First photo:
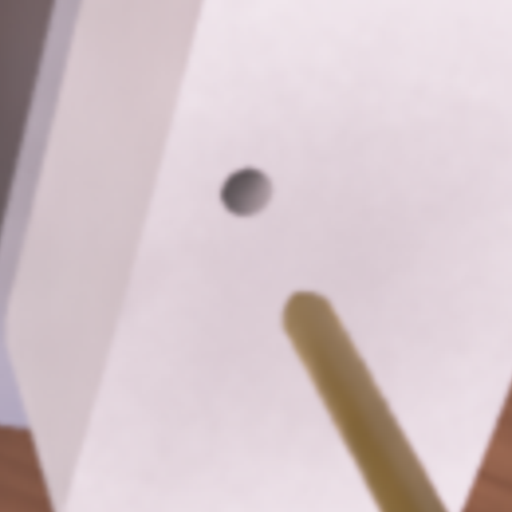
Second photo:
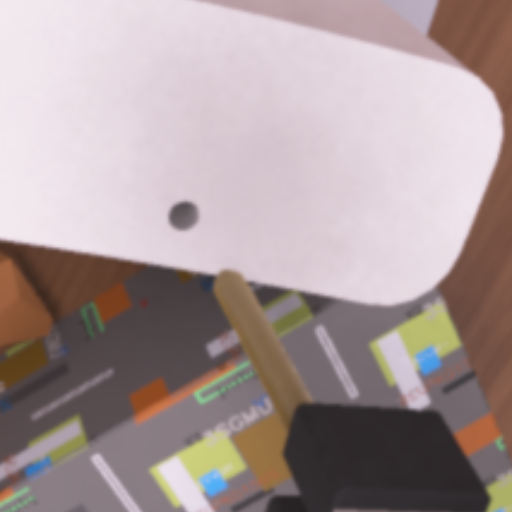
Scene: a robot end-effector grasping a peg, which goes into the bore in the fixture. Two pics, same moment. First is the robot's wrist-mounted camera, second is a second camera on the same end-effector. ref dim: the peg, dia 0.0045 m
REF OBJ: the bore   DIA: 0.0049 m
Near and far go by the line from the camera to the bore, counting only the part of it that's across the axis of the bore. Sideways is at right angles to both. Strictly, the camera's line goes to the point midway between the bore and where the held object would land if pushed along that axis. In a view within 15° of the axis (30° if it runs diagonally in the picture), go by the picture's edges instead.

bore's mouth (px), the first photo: (247, 192)
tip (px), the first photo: (298, 300)
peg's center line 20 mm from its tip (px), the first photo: (368, 427)
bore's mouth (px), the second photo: (183, 216)
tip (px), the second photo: (224, 275)
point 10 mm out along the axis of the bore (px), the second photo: (201, 246)
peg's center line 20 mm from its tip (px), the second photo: (265, 351)
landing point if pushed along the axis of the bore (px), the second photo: (190, 216)
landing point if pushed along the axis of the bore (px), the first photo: (245, 202)
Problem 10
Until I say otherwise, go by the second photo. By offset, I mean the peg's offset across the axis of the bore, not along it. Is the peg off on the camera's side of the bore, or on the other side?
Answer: the other side
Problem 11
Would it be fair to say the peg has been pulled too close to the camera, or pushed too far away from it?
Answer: pushed
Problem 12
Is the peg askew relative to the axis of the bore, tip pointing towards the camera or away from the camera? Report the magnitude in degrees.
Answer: 1° away
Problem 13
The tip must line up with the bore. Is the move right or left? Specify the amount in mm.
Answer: 0.8 mm left
